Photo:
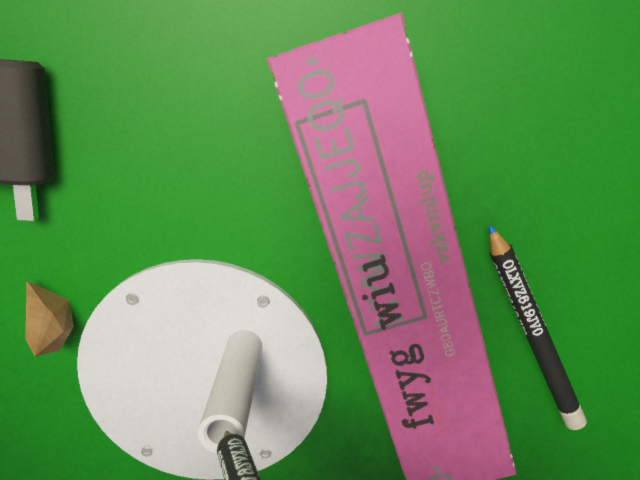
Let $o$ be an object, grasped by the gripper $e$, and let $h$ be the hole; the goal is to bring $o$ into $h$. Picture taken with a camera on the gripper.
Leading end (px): (226, 432)
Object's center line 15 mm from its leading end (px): (233, 454)
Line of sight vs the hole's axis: 39°
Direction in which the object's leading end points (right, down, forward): [-0.31, -0.10, 0.95]
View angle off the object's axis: 26°
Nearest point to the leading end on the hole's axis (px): (220, 438)
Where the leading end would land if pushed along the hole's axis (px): (227, 428)
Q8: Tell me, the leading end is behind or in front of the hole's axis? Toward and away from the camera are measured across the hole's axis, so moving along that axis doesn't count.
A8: In front
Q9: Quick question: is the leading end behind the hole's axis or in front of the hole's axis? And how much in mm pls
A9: In front, 2.7 mm
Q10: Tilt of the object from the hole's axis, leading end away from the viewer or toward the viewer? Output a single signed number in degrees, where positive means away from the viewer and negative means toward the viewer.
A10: +17
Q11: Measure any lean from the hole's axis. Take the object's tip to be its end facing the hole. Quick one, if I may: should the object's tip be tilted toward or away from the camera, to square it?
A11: Toward
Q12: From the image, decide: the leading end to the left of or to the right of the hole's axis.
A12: Right
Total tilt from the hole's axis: 22°
